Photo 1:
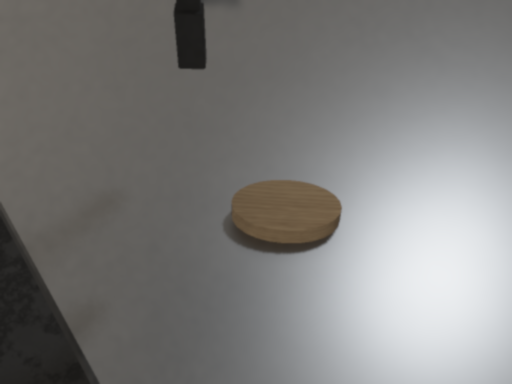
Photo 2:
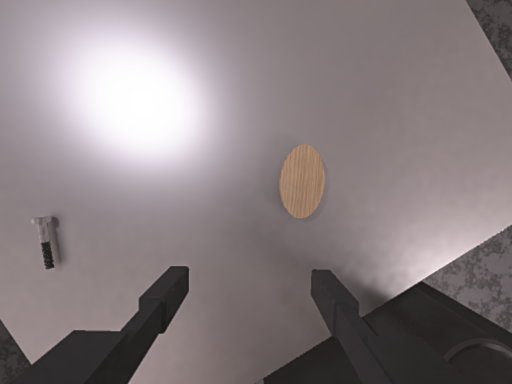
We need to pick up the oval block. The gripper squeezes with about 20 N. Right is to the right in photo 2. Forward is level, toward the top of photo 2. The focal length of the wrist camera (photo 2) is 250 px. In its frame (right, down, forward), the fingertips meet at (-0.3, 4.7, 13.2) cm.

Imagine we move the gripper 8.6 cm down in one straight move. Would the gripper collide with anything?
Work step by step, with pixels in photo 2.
Path of the gripper's tip: (250, 281) to (251, 242)
Height above the table: 11.8 cm to 3.1 cm
Nothing is in the way.
Answer: No.
